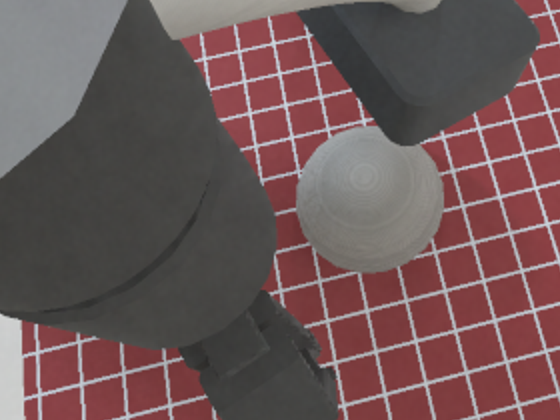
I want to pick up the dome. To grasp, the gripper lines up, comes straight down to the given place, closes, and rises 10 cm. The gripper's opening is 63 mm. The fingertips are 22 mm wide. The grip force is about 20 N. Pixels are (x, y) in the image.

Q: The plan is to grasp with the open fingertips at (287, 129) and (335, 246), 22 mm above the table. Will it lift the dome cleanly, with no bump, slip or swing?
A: No.
